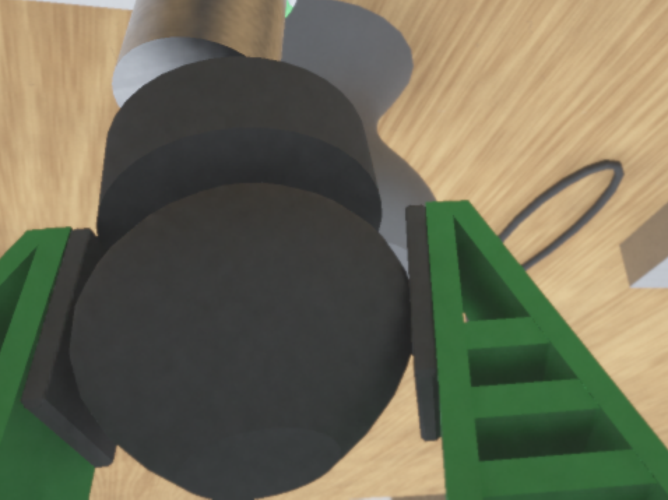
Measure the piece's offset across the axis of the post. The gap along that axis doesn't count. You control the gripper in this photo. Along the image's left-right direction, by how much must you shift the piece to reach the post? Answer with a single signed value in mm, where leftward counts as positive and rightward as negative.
+5.0 mm

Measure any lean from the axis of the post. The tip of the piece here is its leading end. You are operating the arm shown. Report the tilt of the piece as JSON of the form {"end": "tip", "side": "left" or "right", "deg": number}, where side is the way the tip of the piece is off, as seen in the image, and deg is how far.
{"end": "tip", "side": "left", "deg": 7}

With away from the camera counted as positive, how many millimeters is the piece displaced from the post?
-1.8 mm

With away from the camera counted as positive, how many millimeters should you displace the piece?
1.8 mm

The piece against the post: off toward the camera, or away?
toward the camera

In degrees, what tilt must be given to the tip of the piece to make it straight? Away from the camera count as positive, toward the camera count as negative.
-7°

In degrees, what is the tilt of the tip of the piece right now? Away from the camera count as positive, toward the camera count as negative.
+7°
